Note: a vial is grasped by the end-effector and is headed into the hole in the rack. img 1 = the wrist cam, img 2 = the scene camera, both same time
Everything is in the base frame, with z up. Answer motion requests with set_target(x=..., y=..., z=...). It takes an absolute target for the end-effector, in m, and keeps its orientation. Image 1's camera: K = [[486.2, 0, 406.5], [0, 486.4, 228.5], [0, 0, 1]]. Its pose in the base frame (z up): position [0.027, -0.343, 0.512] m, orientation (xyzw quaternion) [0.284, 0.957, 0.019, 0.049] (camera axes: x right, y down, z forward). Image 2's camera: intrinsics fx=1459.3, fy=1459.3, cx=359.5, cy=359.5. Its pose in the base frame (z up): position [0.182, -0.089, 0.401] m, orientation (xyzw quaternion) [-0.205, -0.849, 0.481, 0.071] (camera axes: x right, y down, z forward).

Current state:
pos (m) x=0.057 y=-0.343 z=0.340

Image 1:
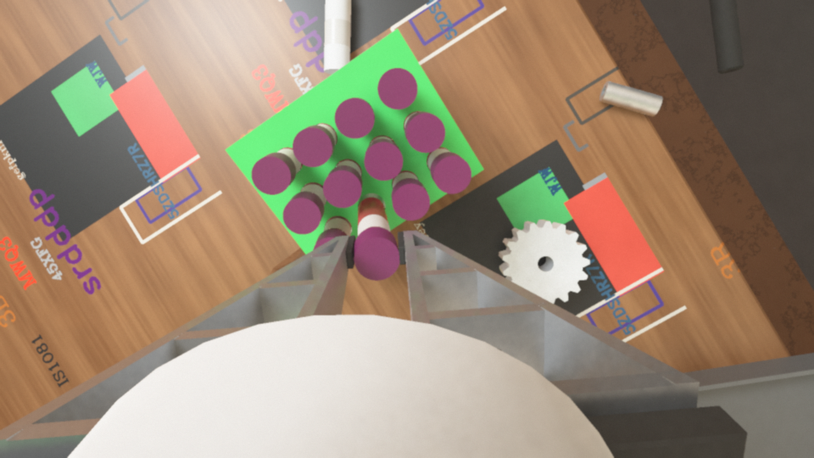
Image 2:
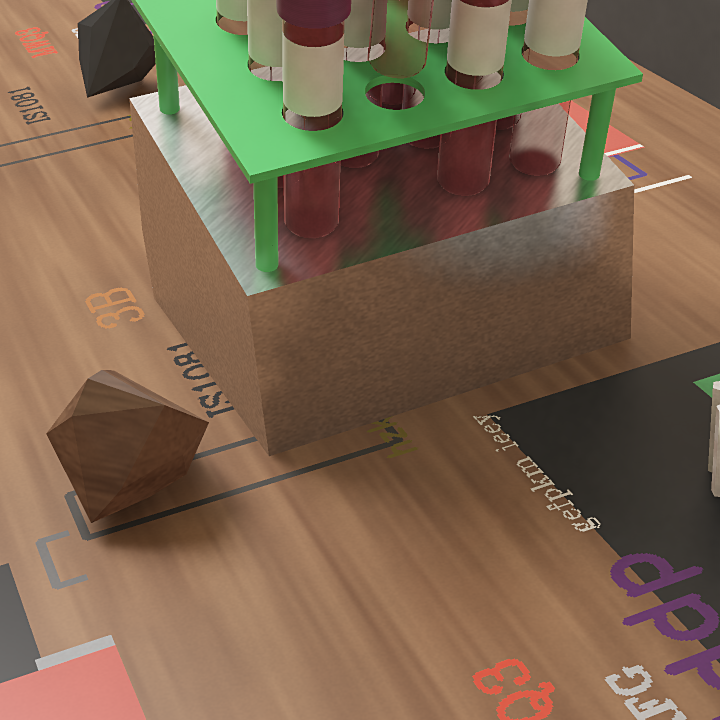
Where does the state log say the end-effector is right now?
x=0.057 y=-0.343 z=0.340
